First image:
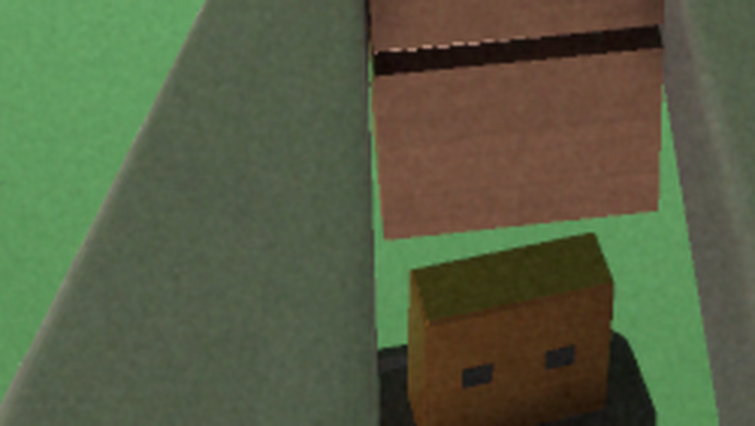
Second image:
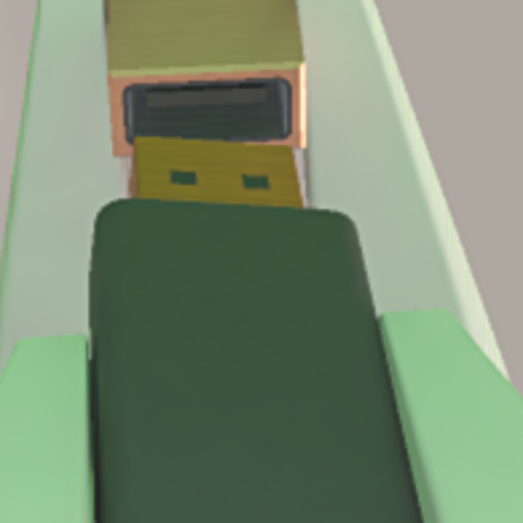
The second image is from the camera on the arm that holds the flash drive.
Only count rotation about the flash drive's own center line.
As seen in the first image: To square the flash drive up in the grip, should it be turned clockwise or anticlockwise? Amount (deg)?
8.7° clockwise

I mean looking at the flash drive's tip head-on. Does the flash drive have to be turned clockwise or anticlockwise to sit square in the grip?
clockwise

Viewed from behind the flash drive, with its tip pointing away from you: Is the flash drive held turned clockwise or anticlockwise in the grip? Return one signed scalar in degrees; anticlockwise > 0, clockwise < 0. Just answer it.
-8.7
